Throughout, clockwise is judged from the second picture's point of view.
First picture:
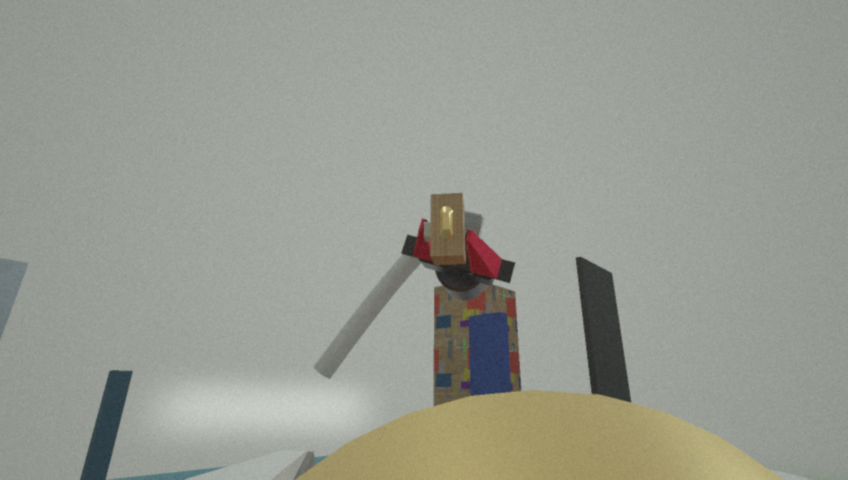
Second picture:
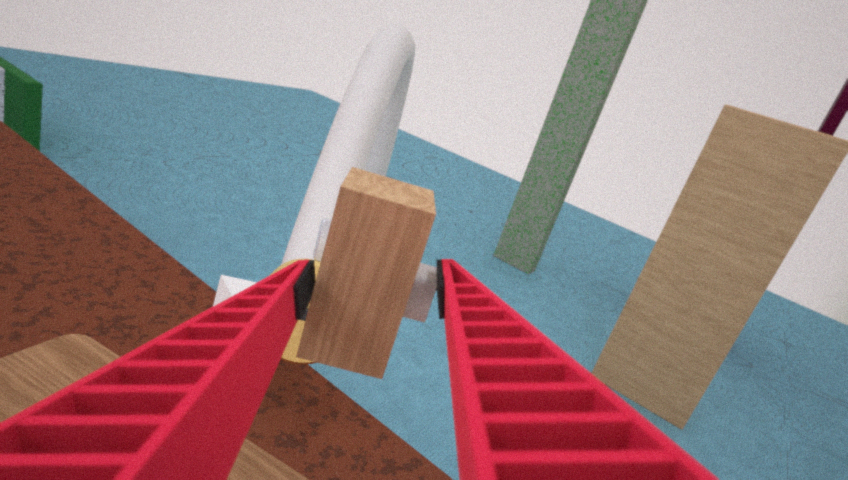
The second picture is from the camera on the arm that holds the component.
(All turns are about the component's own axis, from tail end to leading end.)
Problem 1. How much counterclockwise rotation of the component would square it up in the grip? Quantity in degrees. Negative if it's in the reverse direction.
17

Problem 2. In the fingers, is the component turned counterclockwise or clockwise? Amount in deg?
17 degrees clockwise
